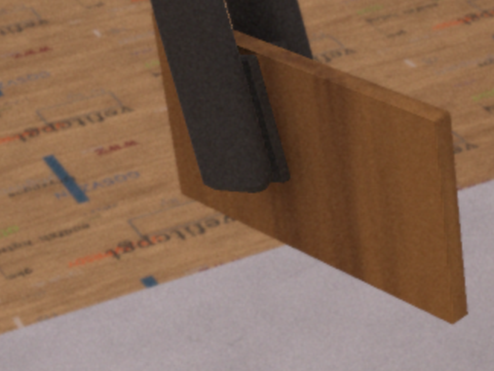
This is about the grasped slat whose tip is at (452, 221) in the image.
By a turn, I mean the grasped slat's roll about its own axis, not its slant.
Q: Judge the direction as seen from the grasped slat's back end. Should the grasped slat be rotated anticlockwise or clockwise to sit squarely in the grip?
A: Anticlockwise
